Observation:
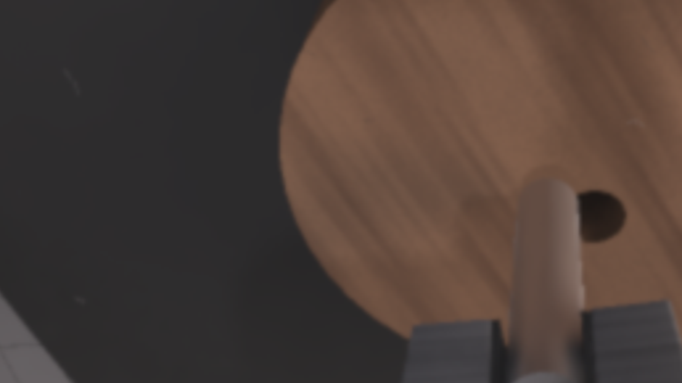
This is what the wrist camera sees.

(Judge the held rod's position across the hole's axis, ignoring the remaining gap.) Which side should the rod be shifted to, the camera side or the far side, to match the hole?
The far side, 8.2 mm.
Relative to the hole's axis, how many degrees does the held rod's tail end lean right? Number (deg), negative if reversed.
-1
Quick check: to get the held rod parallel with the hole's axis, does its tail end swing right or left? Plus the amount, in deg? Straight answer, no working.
Right, 1°
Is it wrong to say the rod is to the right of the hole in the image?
Yes
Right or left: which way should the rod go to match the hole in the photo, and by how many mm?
Right, 6.6 mm
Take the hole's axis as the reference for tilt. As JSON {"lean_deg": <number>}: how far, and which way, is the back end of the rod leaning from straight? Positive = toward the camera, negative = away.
{"lean_deg": 11}
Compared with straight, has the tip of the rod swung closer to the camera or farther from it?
farther
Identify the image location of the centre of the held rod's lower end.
(547, 205)
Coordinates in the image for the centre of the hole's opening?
(593, 217)
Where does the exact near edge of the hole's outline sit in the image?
(592, 190)
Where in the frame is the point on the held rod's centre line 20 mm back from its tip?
(546, 270)
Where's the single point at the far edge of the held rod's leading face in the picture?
(549, 232)
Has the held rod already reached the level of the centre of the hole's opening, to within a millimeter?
No
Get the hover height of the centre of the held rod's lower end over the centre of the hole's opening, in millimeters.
7.9 mm
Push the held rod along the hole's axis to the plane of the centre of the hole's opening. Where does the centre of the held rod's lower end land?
(546, 175)
